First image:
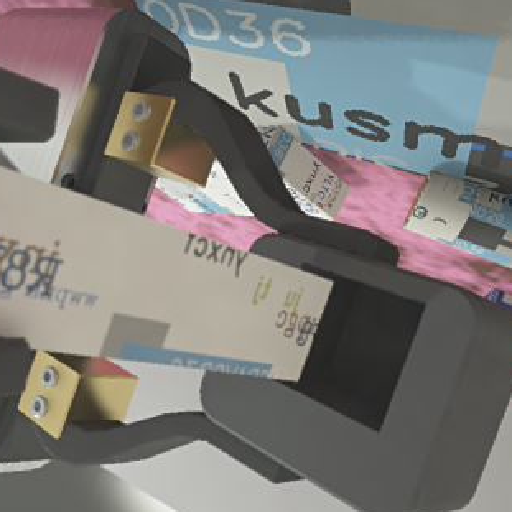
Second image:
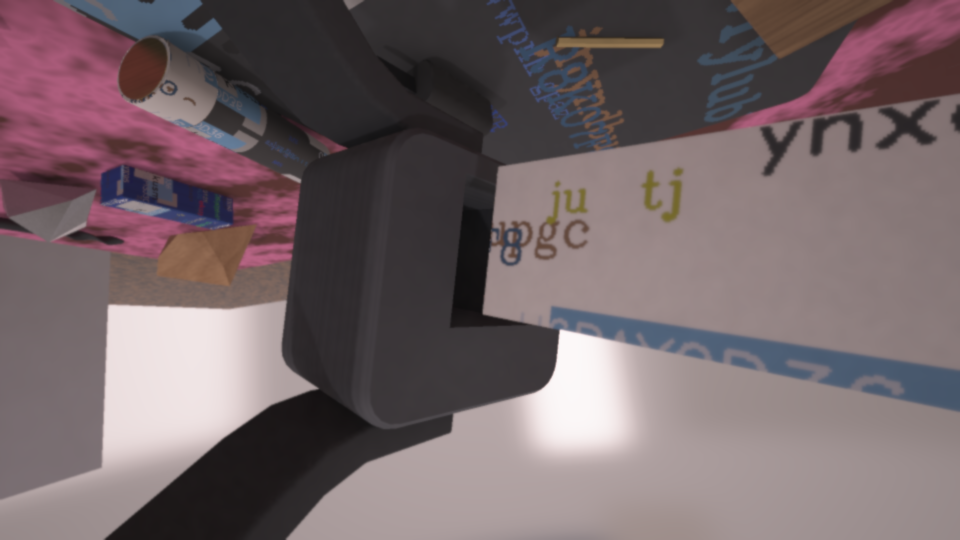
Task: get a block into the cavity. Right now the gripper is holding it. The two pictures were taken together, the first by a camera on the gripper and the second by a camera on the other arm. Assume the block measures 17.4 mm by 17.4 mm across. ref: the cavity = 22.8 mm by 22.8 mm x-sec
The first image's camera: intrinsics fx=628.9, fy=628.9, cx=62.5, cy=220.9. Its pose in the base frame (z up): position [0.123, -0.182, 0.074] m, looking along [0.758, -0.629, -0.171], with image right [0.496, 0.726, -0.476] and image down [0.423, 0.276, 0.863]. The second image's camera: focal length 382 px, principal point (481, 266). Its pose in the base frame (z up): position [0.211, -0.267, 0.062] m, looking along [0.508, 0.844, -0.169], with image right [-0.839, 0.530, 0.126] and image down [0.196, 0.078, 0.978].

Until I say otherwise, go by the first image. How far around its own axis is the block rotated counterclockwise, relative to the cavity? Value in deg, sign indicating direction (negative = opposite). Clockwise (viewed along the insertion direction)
0
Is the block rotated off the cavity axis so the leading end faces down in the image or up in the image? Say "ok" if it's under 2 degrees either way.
ok
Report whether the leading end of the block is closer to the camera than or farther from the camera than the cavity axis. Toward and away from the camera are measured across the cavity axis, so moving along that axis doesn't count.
Farther
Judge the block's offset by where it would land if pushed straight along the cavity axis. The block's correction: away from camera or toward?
Toward the camera.
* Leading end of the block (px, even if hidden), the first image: (272, 313)
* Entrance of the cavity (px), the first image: (338, 341)
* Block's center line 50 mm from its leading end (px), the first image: (59, 261)
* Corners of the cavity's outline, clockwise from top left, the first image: (302, 261), (427, 302), (379, 433), (262, 374)
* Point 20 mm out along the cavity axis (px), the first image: (279, 328)
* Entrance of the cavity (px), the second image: (507, 258)
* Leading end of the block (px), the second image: (531, 249)
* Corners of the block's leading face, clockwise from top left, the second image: (497, 172), (569, 201), (557, 310), (483, 309)
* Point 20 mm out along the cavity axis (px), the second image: (624, 265)
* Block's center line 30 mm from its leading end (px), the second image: (834, 260)
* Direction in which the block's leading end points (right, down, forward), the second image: [-0.72, -0.06, 0.69]
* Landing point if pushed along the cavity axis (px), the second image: (476, 247)
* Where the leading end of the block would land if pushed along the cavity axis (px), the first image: (301, 320)
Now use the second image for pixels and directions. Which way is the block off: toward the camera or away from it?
Toward the camera, 8 mm.
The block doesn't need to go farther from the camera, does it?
Yes, it does.
